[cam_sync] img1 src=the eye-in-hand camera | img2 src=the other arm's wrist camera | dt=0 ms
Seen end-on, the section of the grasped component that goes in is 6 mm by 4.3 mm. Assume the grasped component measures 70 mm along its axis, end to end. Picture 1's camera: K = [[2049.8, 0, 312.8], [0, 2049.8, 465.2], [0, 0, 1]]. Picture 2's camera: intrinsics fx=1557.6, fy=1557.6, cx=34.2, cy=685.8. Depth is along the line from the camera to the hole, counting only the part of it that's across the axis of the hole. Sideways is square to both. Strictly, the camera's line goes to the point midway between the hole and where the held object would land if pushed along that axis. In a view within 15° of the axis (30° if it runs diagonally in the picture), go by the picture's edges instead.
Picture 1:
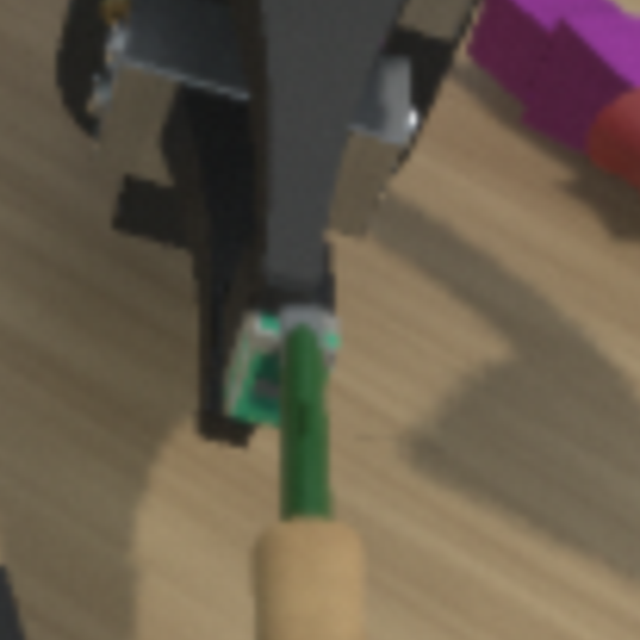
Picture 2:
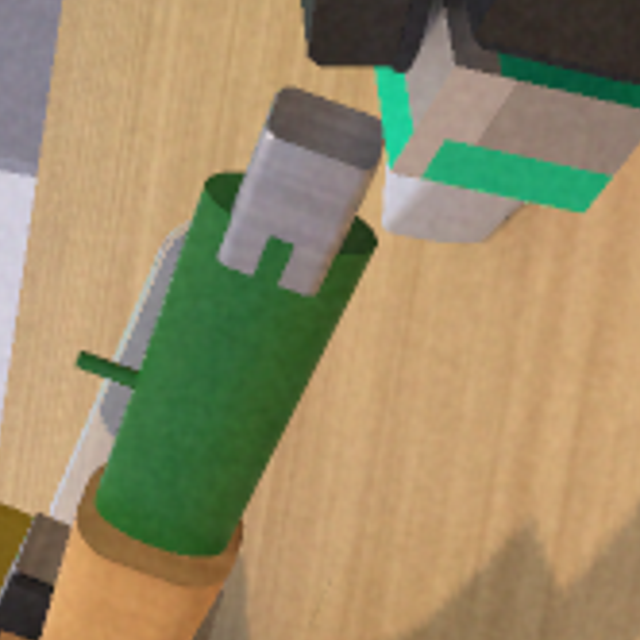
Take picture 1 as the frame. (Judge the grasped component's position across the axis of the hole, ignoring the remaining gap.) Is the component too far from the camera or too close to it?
Too close to the camera, by 6.7 mm.
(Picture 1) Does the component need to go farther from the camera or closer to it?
Farther from the camera, by 6.7 mm.
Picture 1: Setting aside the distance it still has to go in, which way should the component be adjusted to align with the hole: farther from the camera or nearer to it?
Farther
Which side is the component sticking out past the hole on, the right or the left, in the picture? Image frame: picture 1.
right
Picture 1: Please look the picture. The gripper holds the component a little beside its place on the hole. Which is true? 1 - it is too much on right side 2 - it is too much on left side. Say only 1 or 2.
1
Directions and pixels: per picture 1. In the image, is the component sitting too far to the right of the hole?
Yes
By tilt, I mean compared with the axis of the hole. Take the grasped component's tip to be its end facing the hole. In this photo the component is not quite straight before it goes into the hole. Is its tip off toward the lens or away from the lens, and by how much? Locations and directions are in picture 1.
Toward the lens, 5.3°
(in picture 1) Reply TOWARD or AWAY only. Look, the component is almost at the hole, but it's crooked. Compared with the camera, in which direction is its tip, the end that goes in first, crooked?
TOWARD
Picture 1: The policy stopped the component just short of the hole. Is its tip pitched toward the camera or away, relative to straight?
Its tip is pitched toward the camera.
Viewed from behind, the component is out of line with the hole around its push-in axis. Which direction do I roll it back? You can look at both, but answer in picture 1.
Clockwise
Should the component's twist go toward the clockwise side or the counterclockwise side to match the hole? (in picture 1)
clockwise
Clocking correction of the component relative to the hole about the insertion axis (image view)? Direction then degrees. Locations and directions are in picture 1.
CW 18.1 deg
